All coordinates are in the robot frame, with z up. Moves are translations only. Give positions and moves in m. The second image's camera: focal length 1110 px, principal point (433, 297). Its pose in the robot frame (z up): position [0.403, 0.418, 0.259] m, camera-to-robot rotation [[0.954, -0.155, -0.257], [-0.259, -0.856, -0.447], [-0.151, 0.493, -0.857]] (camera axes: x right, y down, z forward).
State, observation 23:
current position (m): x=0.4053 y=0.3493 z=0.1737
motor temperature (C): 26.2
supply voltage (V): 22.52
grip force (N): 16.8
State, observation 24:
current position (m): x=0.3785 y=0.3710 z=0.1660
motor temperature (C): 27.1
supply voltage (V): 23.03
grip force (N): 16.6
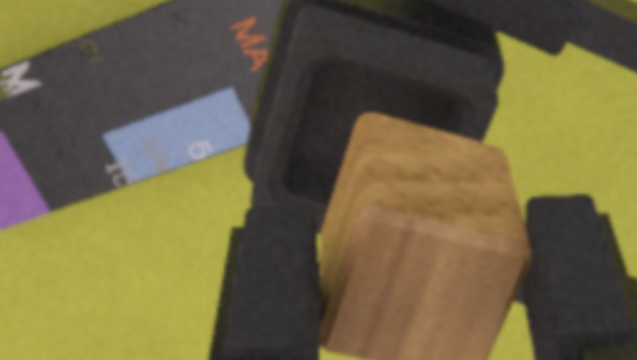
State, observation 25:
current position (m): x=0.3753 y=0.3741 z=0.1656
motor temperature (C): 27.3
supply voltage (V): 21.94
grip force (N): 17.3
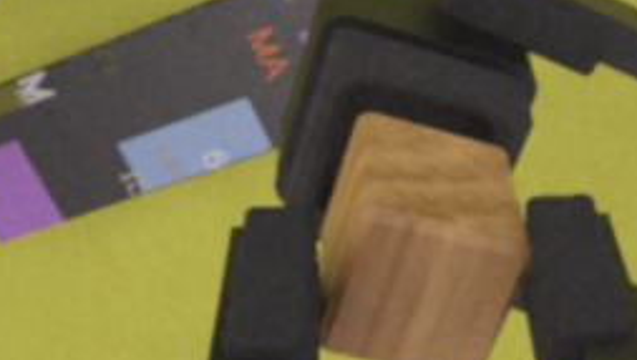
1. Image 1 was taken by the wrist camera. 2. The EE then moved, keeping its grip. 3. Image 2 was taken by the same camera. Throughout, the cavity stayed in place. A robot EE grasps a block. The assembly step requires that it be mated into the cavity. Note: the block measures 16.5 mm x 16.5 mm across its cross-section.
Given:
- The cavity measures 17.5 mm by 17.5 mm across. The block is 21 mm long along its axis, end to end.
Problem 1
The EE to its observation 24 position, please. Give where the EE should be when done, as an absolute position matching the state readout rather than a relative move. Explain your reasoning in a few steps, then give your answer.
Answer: Now at x=0.3753 y=0.3741 z=0.1656
Move by x=0.0032 y=-0.0031 z=0.0004
x: 0.3753 + 0.0032 = 0.3785
y: 0.3741 - 0.0031 = 0.3710
z: 0.1656 + 0.0004 = 0.1660
Answer: x=0.3785 y=0.3710 z=0.1660
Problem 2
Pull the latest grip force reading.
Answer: 17.3 N
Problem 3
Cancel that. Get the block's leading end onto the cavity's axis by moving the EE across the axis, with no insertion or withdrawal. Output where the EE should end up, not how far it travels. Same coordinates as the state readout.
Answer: x=0.3742 y=0.3726 z=0.1655
